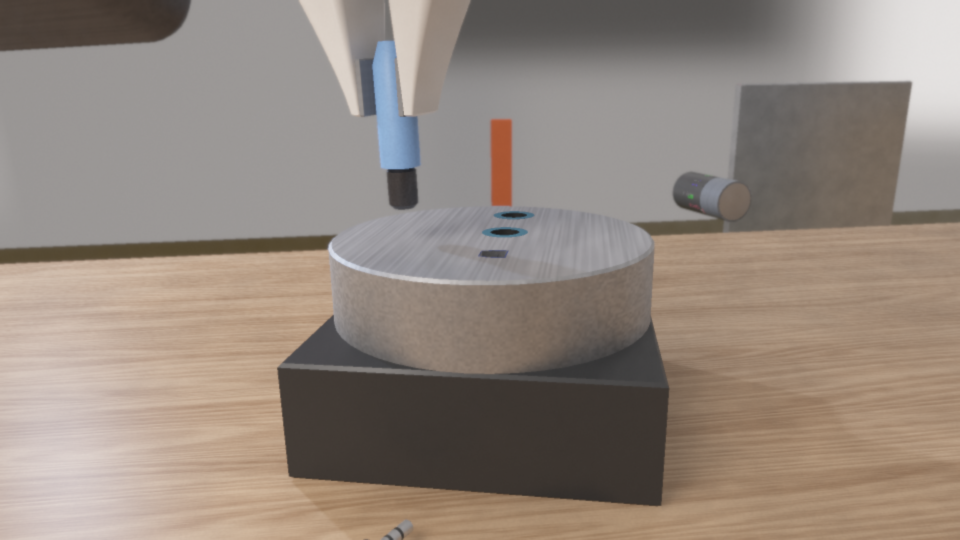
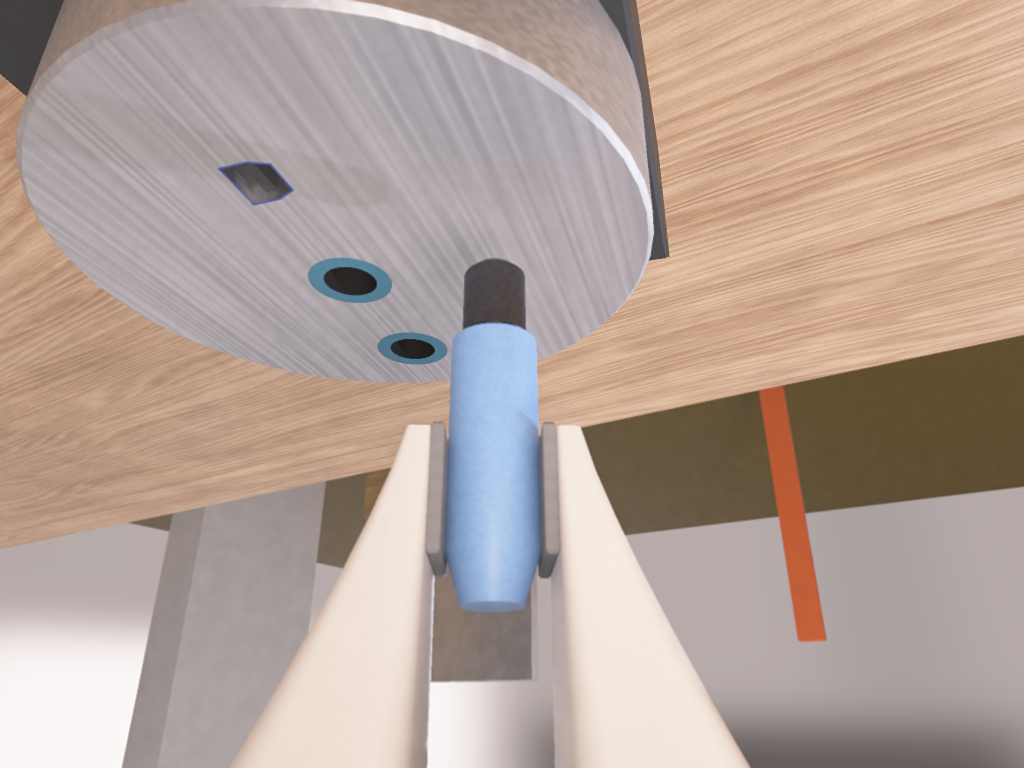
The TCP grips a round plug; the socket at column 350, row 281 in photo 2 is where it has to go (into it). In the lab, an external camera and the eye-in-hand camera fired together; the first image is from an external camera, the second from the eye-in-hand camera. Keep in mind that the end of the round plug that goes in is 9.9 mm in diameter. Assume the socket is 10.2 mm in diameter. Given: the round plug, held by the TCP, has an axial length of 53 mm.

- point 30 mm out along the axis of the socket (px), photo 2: [333, 426]
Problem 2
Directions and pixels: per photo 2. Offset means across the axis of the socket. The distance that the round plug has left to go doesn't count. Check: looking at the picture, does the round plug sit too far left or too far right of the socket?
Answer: Too far right
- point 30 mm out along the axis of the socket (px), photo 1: [504, 144]
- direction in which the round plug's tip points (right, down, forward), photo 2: [0.00, -0.89, 0.45]
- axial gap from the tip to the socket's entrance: 10.1 mm
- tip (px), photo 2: [494, 270]
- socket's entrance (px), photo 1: [504, 232]
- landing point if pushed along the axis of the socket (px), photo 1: [405, 237]
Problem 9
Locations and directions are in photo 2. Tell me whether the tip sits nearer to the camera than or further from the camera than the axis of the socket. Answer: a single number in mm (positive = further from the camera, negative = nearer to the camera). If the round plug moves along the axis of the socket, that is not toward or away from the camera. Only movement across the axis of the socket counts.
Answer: -23.2
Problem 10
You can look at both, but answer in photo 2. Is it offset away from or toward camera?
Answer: Toward
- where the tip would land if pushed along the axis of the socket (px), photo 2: [495, 220]
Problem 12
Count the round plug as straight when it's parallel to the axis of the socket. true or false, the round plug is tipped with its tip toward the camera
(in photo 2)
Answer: false
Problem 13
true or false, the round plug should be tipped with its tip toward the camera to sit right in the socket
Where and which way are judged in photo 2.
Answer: true
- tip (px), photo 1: [404, 207]
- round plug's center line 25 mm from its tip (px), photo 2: [493, 410]
